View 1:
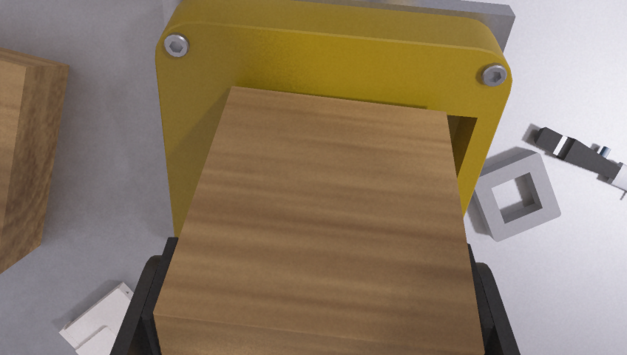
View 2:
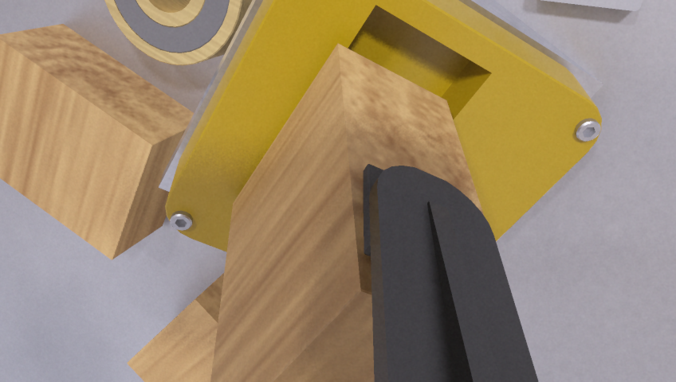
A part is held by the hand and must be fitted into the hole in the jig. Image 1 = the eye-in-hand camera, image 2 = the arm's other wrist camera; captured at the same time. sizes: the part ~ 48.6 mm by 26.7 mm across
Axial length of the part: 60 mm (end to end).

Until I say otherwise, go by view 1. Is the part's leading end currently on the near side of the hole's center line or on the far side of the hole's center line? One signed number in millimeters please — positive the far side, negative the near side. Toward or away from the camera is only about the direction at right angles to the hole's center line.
-5.7

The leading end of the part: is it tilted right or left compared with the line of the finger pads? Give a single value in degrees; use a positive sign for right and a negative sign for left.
3.4

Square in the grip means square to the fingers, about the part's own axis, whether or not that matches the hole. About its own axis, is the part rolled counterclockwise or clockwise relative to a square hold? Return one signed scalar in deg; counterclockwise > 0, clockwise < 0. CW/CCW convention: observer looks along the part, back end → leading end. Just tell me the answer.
-4.7

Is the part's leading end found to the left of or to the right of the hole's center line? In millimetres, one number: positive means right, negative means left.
-7.0

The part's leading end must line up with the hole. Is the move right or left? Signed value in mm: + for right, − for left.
7.0

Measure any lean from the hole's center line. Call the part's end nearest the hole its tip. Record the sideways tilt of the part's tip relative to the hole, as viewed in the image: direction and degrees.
Right, 3.2°

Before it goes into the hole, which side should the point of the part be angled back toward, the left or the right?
It should be angled back toward the left.

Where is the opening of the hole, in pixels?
(361,156)

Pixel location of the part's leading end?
(332,144)

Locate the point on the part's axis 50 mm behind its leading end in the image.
(316,323)

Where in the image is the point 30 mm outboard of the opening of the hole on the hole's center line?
(366,245)

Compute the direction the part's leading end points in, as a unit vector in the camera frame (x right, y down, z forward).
[0.08, -0.67, 0.73]

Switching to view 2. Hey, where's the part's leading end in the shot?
(332,154)

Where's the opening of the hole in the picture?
(367,133)

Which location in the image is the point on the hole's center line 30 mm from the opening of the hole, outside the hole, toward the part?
(379,222)

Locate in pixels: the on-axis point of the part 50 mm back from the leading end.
(344,347)

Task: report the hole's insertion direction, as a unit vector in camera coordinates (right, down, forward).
[-0.03, -0.62, 0.78]

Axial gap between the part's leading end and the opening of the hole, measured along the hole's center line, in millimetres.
2.0 mm

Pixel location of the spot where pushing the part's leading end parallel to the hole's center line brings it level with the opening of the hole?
(332,149)

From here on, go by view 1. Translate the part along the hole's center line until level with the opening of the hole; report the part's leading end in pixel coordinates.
(332,139)
